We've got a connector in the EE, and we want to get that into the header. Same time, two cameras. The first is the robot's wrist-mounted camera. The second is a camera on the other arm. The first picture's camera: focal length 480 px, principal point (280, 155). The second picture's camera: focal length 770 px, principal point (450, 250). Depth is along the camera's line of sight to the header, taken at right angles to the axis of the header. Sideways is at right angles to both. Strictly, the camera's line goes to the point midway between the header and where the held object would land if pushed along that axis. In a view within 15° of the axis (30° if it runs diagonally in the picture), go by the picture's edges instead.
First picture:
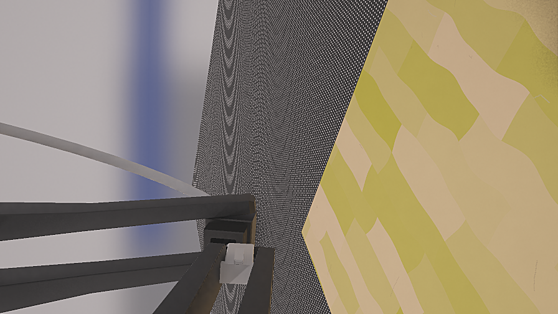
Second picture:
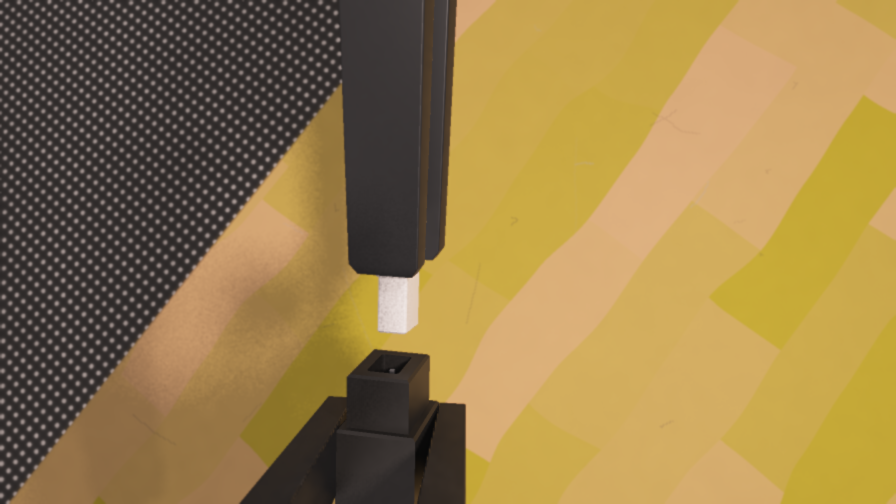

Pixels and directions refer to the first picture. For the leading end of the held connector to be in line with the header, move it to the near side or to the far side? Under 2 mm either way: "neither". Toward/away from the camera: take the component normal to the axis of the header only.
far side
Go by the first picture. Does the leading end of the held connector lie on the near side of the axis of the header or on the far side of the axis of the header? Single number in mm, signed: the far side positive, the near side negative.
-3
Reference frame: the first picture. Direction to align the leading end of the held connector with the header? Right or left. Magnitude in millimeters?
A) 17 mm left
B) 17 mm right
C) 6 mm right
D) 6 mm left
D
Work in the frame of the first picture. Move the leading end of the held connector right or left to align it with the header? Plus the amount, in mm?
6 mm left
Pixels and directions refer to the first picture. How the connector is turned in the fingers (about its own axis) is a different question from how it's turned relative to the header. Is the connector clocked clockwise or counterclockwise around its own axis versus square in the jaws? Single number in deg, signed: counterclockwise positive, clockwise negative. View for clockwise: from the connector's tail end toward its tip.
0.0
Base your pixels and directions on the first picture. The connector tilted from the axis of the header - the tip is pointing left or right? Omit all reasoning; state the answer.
left
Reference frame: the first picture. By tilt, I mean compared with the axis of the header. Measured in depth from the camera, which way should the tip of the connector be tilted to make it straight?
Toward the camera
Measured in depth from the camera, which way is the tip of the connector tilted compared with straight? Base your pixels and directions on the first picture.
Away from the camera
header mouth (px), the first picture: (222, 246)
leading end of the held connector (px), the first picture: (240, 250)
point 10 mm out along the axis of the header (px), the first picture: (217, 257)
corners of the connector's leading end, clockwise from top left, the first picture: (228, 242), (254, 243), (253, 259), (227, 258)
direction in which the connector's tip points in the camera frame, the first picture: [-0.04, -0.13, 0.99]
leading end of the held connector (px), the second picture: (398, 328)
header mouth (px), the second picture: (389, 363)
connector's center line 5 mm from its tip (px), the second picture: (398, 299)
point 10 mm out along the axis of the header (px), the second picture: (390, 304)
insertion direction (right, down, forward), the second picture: [-0.02, 0.98, 0.21]
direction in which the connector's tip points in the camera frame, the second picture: [-0.03, 0.99, 0.12]
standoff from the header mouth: 4 mm
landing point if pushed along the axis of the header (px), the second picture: (397, 351)
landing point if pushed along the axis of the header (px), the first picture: (242, 246)
